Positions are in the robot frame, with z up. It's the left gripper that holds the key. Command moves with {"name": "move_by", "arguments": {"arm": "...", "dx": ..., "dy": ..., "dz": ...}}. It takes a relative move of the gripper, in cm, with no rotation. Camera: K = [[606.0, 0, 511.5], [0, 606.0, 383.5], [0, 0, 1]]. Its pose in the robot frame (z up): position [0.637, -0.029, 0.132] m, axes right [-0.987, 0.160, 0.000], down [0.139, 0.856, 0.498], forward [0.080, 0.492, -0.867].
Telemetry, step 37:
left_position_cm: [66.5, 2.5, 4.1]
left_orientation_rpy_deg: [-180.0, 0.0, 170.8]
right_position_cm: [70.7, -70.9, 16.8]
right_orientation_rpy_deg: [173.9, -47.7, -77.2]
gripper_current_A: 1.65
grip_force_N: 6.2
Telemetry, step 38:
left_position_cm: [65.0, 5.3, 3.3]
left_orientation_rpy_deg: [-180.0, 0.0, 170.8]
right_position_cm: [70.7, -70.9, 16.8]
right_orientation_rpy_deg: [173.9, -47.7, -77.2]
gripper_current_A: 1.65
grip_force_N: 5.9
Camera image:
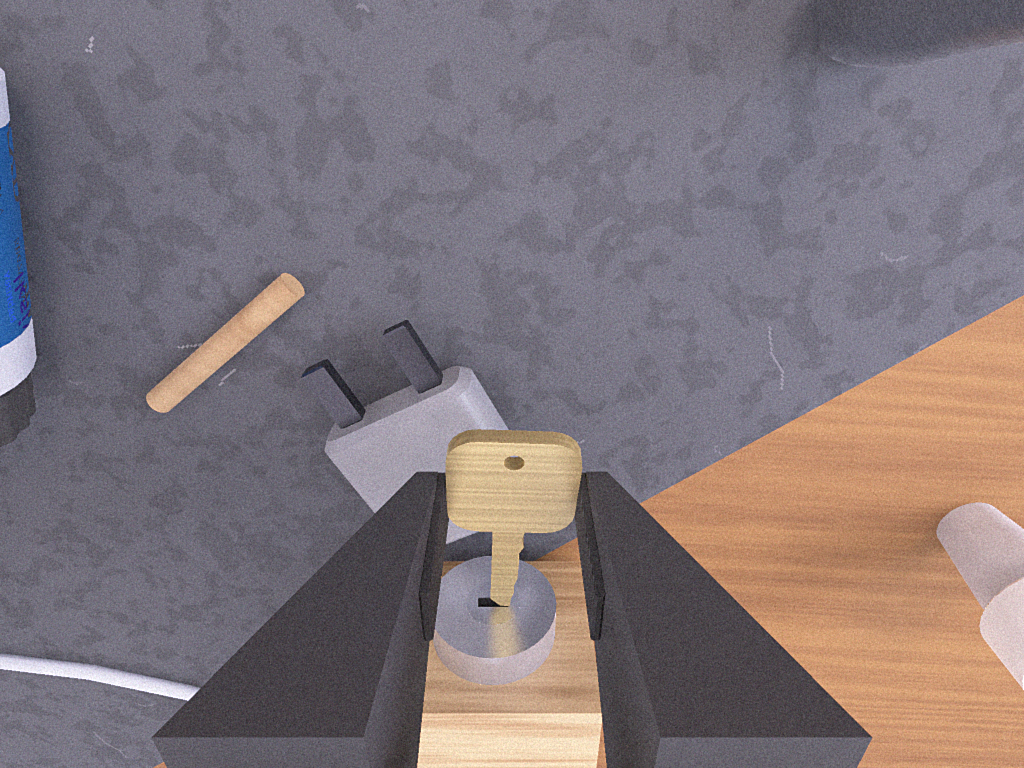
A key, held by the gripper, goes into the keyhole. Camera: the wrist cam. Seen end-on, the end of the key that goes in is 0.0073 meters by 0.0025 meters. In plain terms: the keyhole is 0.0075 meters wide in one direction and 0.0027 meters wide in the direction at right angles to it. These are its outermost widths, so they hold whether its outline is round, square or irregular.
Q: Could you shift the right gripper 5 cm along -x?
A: {"name": "move_by", "arguments": {"arm": "right", "dx": -5.0, "dy": 0.0, "dz": 0.0}}
